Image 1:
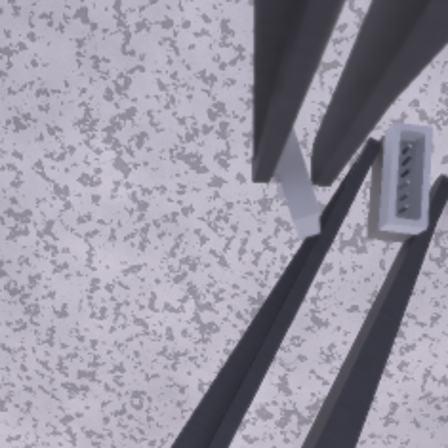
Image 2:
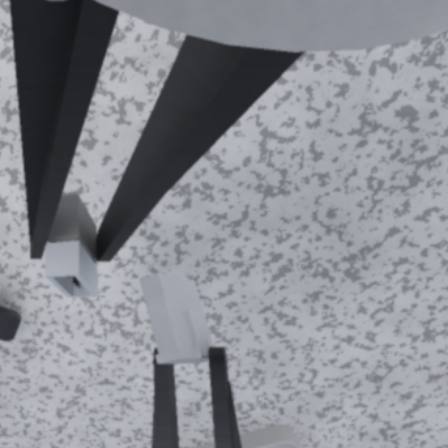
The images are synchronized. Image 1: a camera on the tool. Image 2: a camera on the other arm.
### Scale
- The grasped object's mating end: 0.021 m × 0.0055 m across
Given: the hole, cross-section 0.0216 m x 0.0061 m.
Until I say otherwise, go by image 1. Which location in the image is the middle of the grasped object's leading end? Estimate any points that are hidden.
(296, 193)

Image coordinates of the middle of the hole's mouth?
(410, 174)

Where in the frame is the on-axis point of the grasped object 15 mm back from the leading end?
(292, 174)

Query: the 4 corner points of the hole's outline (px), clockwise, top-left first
(400, 129), (425, 132), (420, 220), (394, 217)

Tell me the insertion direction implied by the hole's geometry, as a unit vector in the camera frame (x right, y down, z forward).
[-0.02, 0.24, 0.97]

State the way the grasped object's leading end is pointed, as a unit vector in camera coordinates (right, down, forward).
[0.16, 0.31, 0.94]

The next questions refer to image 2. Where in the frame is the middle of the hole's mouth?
(73, 286)

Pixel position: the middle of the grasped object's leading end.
(168, 279)

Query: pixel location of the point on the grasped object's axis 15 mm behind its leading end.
(184, 338)

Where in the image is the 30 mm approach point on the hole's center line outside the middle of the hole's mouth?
(73, 395)

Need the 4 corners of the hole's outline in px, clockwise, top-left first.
(52, 277), (74, 275), (91, 295), (71, 296)

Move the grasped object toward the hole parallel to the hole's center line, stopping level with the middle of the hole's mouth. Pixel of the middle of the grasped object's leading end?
(167, 272)

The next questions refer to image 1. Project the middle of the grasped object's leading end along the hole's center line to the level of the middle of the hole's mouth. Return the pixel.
(295, 195)

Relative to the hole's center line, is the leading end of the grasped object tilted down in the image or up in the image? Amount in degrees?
4 degrees down

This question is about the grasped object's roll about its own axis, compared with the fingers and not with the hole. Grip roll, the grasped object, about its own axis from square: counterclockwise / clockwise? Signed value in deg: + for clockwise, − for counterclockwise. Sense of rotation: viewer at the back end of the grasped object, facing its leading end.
-17

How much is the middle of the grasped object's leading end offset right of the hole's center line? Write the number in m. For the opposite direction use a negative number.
-0.027

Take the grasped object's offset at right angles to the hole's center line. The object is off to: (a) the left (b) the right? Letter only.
a

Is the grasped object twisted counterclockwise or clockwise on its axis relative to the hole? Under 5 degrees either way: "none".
counterclockwise

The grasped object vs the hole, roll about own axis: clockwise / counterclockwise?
counterclockwise

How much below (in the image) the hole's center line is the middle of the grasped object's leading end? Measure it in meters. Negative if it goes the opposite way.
0.005

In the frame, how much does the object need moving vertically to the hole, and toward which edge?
5 mm, toward the top edge

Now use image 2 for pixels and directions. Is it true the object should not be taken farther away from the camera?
No
